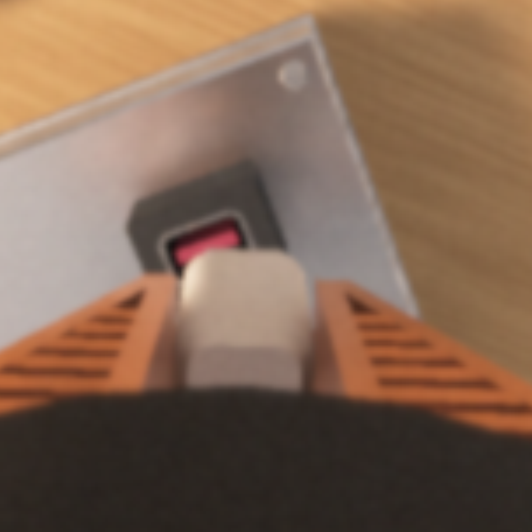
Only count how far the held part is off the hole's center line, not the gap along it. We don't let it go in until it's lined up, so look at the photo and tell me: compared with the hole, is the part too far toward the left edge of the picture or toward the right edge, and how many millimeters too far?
Toward the right edge, 6.3 mm
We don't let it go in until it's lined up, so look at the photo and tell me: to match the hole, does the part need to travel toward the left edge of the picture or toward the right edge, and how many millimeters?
Toward the left edge, 6.3 mm
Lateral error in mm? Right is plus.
6.3 mm
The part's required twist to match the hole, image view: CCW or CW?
CCW
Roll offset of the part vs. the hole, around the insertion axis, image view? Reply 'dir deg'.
cw 22
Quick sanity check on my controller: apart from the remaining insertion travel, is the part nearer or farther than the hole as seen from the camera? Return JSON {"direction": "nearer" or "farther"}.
{"direction": "nearer"}
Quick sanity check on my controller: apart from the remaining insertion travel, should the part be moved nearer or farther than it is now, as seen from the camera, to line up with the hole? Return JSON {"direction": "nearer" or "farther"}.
{"direction": "farther"}
